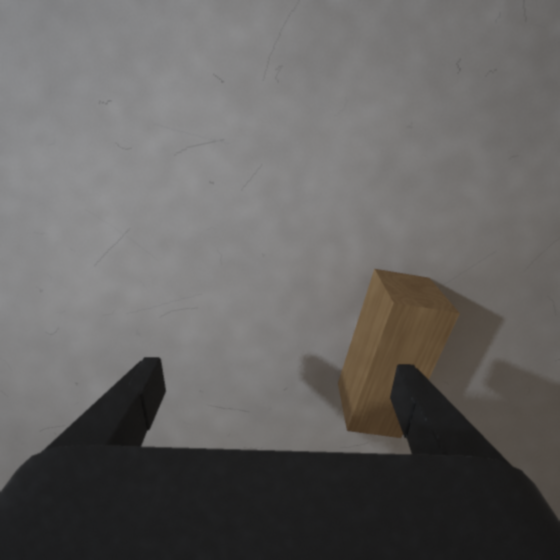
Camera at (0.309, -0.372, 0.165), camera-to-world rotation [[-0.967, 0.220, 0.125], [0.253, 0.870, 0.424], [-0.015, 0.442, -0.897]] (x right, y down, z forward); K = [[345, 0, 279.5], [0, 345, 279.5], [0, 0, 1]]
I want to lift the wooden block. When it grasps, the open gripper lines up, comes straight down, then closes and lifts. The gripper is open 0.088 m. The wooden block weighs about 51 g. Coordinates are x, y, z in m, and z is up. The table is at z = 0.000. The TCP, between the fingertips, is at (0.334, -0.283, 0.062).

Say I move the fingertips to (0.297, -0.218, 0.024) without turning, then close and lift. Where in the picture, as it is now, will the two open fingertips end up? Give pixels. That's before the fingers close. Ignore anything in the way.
(295, 403) and (456, 407)

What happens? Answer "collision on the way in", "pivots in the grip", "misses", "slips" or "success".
success
